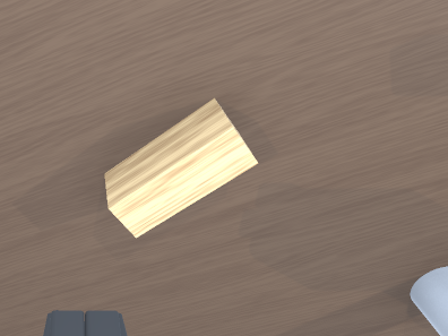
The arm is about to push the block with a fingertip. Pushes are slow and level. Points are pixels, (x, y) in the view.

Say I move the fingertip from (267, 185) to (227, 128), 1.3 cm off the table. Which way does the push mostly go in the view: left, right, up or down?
up

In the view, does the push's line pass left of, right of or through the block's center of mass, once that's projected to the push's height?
Right of it

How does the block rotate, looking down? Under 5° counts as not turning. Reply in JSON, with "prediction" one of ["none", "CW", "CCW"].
{"prediction": "CCW"}
